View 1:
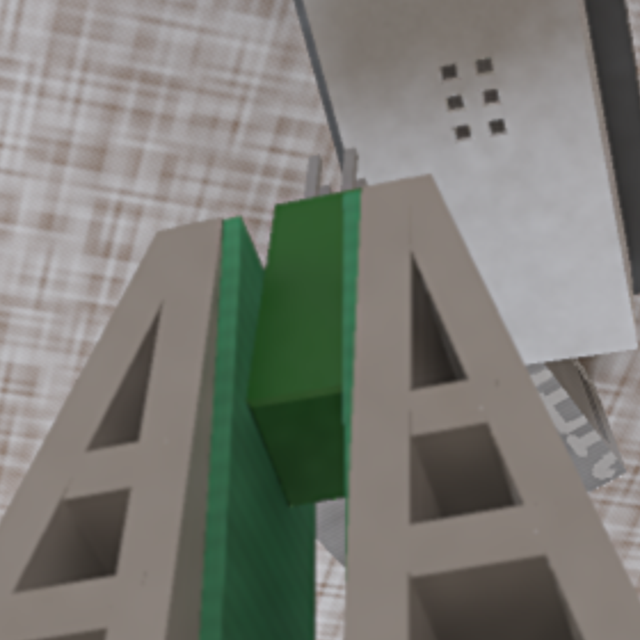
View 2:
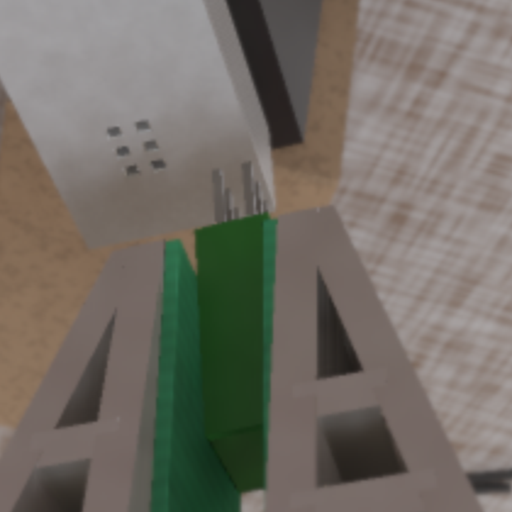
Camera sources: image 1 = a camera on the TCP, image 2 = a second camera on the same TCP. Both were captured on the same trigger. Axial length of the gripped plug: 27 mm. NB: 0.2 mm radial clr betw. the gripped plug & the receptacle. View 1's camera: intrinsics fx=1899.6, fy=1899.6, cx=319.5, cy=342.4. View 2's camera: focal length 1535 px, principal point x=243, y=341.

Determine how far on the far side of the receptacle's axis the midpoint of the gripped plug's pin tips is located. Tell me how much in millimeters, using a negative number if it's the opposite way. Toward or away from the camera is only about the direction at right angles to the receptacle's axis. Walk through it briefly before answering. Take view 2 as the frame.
View 2: tip at x=240, y=188, receptacle at x=136, y=149
View 1: tip at x=343, y=186, receptacle at x=473, y=100
Let g be the gap along the axis, d the offset away from view 2's camera, and s the offset to the right in view 2
s ≈ 8.7 mm
In view 2 it looks 3.3 mm out along the axis: 0.72 g + 0.69 d - 0.03 s = 3.3
In view 1 it looks 5.9 mm out along the axis: 0.53 g - 0.85 d - 0.03 s = 5.9
Solving: g = 7.4 mm, d = -2.6 mm
So: -2.6
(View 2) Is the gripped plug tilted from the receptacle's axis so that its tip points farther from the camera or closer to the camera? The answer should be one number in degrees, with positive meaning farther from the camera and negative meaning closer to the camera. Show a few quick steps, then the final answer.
If it were straight, the gripped plug would be seen about 48° from end-on
It's seen about 48° from end-on
Its back end leans 48 - 48 = 0°
So: 0
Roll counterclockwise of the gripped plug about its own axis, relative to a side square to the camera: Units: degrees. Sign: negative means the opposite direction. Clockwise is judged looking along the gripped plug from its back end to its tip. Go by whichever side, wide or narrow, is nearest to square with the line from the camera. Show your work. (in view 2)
Across its tip, its midline runs from x=222, y=192 to x=259, y=183
Square to the camera, that would run from x=221, y=189 to x=260, y=186
So it's rolled about 13° counterclockwise
So: 13
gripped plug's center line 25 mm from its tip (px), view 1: x=318, y=429
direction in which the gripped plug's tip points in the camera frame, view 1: [0.07, -0.63, 0.77]
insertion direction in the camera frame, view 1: [0.07, -0.63, 0.77]
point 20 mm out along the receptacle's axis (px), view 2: x=141, y=331
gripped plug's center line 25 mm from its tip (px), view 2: x=260, y=439
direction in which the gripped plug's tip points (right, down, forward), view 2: [-0.06, -0.80, 0.59]
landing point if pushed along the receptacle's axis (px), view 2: x=236, y=124
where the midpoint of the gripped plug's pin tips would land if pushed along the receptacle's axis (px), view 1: x=349, y=127
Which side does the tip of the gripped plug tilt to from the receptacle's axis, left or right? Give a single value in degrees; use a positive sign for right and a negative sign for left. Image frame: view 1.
0
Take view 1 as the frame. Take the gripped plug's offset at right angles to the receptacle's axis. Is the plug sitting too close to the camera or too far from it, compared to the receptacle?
Too far
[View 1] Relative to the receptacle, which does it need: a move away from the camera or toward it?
toward
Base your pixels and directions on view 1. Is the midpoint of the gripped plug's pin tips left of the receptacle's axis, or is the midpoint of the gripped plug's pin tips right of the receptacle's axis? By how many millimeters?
left, 8.7 mm
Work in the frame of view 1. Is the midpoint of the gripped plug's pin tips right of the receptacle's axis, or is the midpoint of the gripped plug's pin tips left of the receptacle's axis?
left
